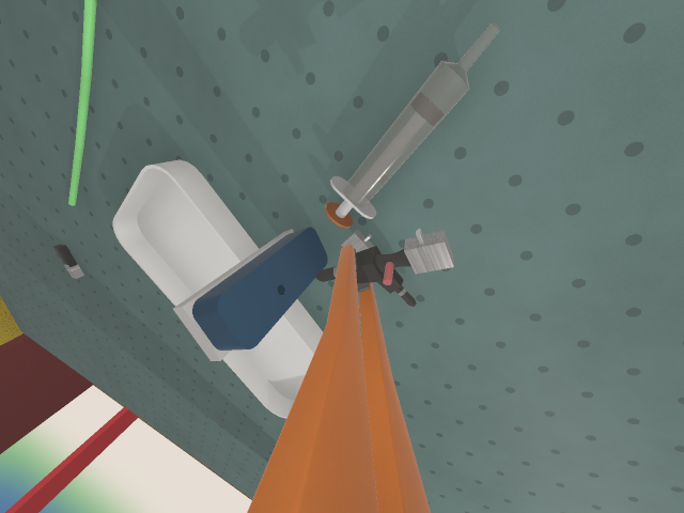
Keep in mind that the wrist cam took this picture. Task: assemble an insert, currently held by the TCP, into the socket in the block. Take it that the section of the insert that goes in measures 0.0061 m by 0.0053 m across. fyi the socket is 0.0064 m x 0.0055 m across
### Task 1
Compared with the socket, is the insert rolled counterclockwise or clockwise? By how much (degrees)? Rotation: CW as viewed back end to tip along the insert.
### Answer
Hard to tell from this view: probably between 3 deg counterclockwise and 35 deg counterclockwise. I'd look again from closer, or from another side.
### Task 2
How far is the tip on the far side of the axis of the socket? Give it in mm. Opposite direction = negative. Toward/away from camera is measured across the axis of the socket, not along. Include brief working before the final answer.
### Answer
Tip at (317, 276), socket at (281, 289)
Gap along the axis ≈ 27.7 mm
Pushed straight in, it lands at (275, 285)
Its miss has a component of 5.0 px towards the camera
Scale that way ≈ 1.35 px/mm
Offset = 5.0 / 1.35 = 3.7 mm
Final answer: -3.7
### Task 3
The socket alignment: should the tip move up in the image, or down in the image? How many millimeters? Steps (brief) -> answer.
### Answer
Tip at (317, 276), socket at (281, 289)
Gap along the axis ≈ 27.7 mm
Pushed straight in, it lands at (275, 285)
Its miss has a component of 5.0 px up in the image
Scale that way ≈ 1.88 px/mm
Offset = 5.0 / 1.88 = 2.7 mm
Final answer: down, 2.7 mm
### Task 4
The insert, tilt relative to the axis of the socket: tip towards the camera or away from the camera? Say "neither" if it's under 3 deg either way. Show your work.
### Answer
If it were straight, the insert would be seen about 54° from end-on
It's seen about 54° from end-on
Its back end leans 54 - 54 = 0°
Final answer: neither
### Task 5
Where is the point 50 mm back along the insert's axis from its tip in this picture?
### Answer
(422, 254)
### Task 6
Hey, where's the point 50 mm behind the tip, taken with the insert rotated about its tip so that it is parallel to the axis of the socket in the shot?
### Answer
(422, 254)
